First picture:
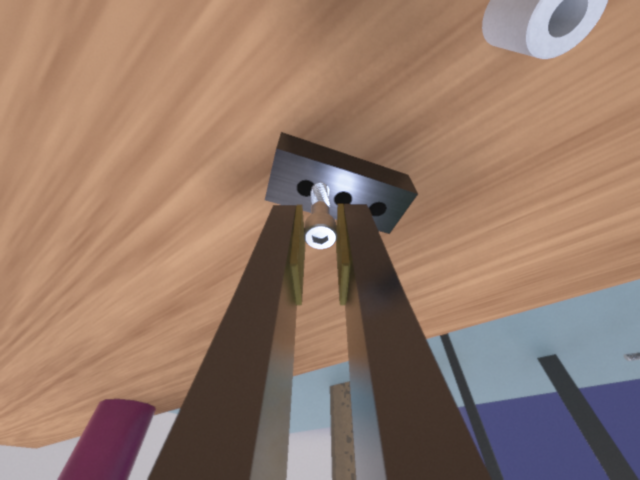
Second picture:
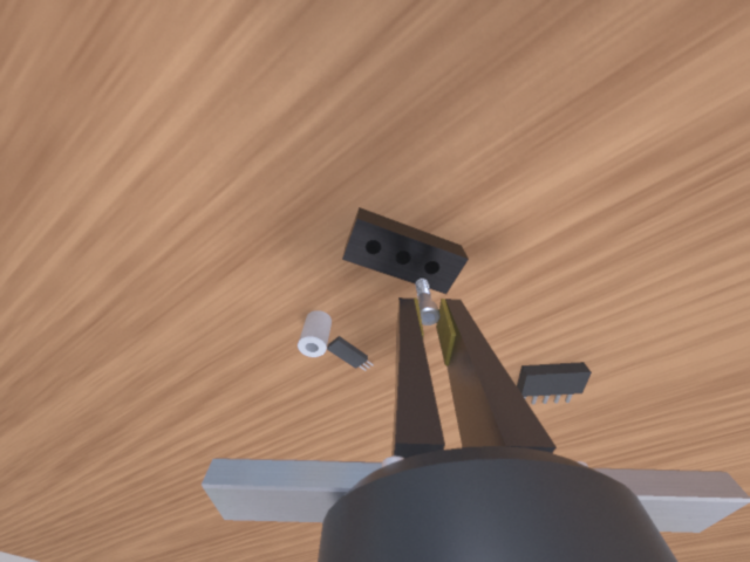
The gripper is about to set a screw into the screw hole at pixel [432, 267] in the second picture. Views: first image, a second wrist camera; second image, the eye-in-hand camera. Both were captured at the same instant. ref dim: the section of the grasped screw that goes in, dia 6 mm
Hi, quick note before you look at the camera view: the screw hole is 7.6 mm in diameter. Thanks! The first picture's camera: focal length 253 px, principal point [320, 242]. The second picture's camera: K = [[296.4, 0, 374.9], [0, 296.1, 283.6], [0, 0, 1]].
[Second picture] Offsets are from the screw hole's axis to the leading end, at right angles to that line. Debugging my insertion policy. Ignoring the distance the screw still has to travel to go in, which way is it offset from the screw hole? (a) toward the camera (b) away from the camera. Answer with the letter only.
b

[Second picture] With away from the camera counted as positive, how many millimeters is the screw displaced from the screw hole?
2 mm

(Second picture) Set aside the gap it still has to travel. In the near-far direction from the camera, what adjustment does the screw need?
Move it nearer the camera.

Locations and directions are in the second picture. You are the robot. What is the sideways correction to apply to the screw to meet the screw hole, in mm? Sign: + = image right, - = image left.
+7 mm
